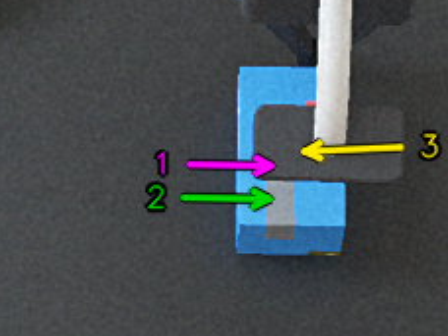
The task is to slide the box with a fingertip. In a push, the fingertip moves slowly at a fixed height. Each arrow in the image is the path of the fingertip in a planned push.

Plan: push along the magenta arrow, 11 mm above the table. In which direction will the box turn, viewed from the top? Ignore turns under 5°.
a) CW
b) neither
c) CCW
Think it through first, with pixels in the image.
The push goes from (189, 164) to (271, 165).
In the image, it goes mostly right.
The center of mass is at (289, 160). Projected to the push's height, it's at (288, 166).
The push's line passes through the center of mass.
Pushing right, through the center of mass, slides it with almost no turn.
Answer: b
